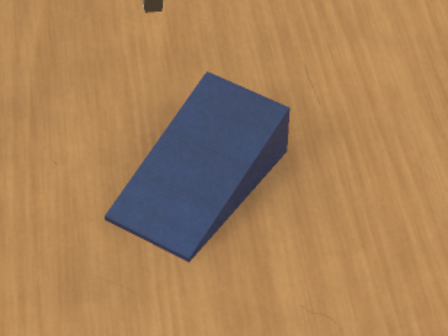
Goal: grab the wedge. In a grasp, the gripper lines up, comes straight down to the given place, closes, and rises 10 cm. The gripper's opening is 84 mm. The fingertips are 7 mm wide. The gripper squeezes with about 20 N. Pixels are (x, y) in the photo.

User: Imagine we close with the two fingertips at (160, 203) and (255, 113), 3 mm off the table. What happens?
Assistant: A finger hits the wedge on the way in.
